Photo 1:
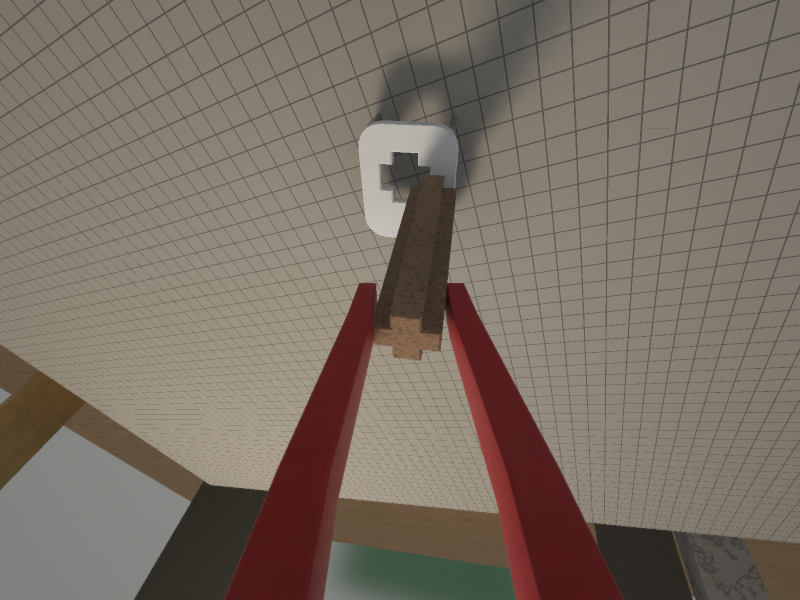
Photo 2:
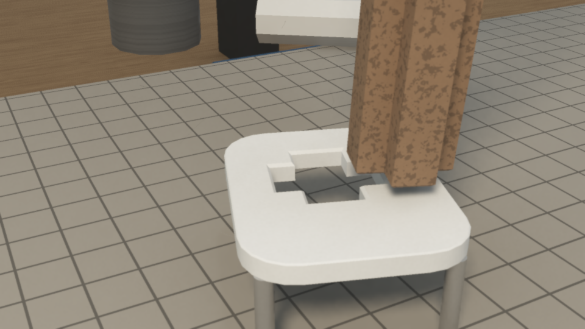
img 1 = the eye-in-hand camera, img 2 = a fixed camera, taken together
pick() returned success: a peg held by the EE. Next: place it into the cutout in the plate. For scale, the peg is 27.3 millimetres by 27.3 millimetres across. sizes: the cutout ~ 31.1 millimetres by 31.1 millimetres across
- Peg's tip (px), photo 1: (433, 195)
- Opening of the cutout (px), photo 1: (404, 178)
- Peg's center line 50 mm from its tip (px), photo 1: (424, 243)
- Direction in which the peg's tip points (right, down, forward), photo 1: [0.16, -0.70, 0.69]
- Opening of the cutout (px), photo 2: (326, 173)
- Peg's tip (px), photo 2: (398, 163)
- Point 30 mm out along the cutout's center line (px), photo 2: (328, 74)
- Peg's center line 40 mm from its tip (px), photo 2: (417, 24)
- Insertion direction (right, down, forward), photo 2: [0.00, 0.90, 0.44]
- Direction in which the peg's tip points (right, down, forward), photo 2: [-0.05, 0.87, 0.48]
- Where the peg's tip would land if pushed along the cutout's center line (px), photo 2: (397, 180)
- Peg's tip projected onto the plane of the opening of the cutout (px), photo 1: (434, 191)
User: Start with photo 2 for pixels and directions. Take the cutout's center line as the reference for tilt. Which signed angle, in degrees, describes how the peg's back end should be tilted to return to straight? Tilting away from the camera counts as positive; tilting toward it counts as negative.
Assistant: +2°
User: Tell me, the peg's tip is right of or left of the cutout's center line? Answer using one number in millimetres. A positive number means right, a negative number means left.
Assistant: 20
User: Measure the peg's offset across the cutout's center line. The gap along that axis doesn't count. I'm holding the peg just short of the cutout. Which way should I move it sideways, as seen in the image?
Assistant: Left.
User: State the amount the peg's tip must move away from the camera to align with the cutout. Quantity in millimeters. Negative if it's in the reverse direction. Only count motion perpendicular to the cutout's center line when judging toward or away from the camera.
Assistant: 2
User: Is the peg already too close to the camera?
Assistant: Yes
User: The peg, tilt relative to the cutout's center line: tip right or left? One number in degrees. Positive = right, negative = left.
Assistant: -3
